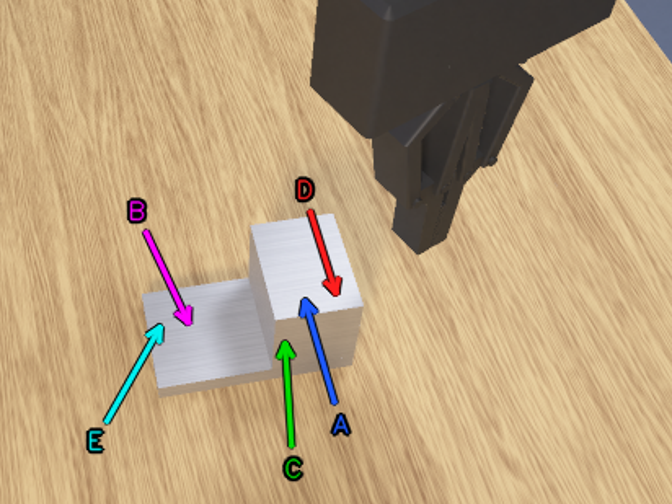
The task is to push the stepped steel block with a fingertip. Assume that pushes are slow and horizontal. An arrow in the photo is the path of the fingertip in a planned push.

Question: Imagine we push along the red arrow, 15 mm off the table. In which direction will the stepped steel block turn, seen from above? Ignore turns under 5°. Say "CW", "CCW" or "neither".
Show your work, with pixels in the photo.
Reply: The push goes from (310, 211) to (335, 293).
In the photo, it goes mostly down.
The center of mass is at (282, 304). Projected to the push's height, it's at (282, 313).
The push's line passes right of the center of mass.
Pushing down, right of the center of mass, turns it clockwise.
Answer: CW
